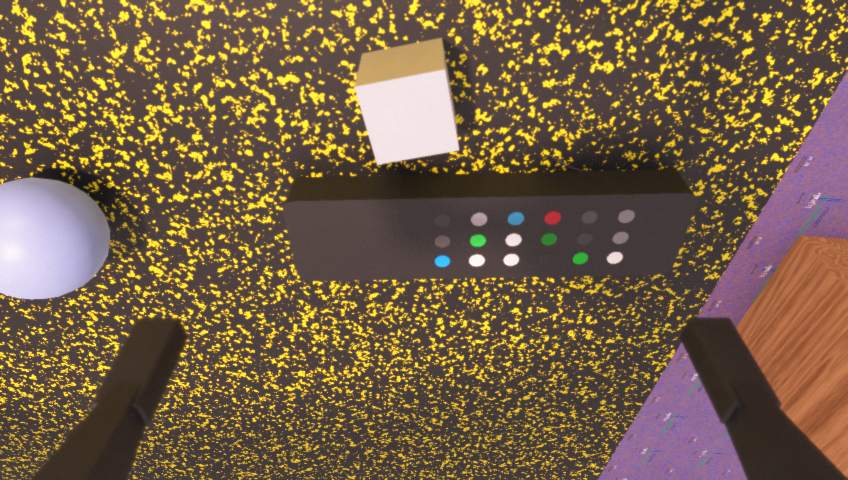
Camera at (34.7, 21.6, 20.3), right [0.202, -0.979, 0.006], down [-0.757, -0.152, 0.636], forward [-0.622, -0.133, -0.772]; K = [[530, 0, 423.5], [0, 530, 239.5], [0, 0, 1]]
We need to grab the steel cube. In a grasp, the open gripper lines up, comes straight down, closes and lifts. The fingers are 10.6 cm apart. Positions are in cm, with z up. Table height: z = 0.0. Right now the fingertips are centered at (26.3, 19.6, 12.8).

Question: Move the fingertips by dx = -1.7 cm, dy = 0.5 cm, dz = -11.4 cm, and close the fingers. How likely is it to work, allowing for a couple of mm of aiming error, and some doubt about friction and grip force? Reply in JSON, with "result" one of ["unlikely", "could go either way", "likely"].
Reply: {"result": "could go either way"}

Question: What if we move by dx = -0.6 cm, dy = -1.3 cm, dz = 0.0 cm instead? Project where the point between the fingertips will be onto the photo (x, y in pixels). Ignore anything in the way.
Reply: (487, 351)

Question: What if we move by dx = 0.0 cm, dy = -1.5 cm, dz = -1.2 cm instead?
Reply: (494, 295)

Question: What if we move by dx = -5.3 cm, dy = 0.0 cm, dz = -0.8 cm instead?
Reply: (394, 428)

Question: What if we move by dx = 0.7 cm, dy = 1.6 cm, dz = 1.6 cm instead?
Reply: (354, 360)

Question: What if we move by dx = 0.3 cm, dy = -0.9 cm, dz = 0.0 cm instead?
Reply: (480, 324)

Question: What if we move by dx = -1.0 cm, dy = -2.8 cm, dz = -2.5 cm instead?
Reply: (525, 292)

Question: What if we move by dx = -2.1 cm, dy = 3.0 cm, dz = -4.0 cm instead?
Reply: (313, 256)

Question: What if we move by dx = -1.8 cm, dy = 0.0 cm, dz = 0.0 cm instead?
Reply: (418, 376)
